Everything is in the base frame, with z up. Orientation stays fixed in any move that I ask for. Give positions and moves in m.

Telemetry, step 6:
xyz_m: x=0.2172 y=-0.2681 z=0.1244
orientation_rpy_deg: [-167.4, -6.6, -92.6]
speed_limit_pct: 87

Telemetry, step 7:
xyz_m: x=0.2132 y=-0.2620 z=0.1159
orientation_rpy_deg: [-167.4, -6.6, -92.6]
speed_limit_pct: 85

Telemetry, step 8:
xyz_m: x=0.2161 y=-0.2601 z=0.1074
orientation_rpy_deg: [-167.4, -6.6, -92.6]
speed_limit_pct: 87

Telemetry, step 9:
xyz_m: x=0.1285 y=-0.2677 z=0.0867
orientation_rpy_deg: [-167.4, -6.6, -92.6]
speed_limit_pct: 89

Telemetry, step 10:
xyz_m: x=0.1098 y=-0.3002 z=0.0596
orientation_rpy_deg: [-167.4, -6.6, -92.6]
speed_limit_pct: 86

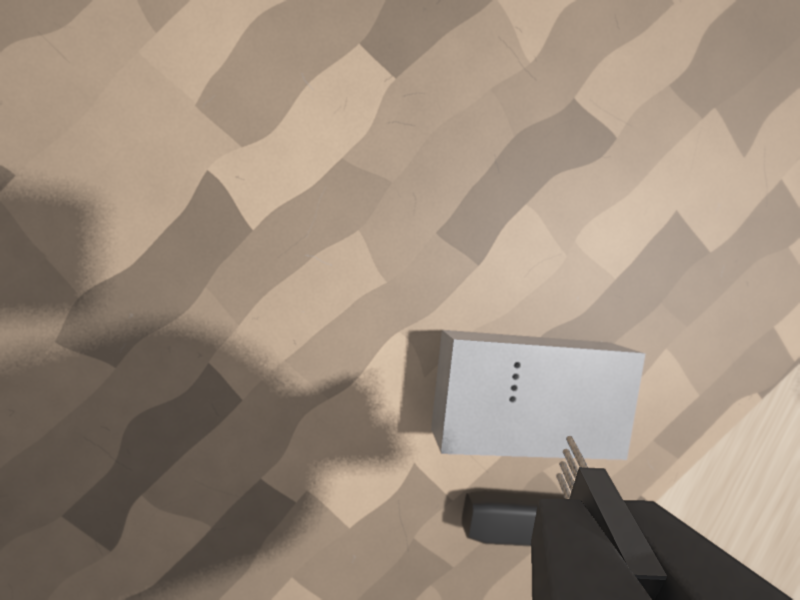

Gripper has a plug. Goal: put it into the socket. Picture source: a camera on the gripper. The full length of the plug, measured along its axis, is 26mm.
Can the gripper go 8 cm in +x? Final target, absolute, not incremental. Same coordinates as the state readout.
x=0.1898 y=-0.3002 z=0.0596

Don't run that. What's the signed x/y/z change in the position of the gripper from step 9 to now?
x=-0.0187 y=-0.0325 z=-0.0271

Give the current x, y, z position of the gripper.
x=0.1098 y=-0.3002 z=0.0596
